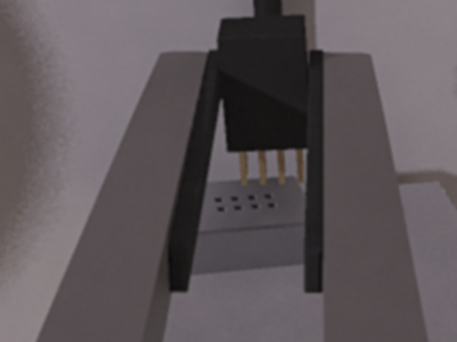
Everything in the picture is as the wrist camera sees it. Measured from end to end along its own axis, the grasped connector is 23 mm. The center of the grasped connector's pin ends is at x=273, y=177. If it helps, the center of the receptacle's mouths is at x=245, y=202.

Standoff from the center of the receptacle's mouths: 11.6 mm

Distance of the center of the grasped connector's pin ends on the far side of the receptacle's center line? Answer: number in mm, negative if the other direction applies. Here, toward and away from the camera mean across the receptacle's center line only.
-12.6

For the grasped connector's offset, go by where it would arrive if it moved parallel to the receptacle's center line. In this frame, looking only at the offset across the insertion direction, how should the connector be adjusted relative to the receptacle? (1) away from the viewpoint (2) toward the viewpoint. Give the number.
1

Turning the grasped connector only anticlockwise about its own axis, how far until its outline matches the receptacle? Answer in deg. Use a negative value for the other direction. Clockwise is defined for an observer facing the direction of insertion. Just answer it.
14.6

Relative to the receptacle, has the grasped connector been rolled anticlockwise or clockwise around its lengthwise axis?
Clockwise
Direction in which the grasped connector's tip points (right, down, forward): [0.05, 0.94, 0.33]
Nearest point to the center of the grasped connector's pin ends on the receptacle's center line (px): x=249, y=131

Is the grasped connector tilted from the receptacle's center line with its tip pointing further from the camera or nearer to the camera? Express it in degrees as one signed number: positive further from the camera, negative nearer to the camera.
3.5

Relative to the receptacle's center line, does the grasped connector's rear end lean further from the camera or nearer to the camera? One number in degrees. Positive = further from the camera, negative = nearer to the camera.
-3.5

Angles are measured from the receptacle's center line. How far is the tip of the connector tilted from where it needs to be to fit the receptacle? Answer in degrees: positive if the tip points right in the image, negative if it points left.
+6.9°

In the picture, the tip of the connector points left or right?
right

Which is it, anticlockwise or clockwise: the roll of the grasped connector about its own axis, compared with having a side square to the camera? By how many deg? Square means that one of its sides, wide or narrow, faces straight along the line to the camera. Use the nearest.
Clockwise, 4.9°

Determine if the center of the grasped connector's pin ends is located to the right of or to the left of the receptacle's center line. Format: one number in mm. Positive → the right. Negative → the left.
3.7
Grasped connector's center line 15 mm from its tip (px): x=265, y=79
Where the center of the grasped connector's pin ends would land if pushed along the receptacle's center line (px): x=268, y=252
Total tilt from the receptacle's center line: 7.7°
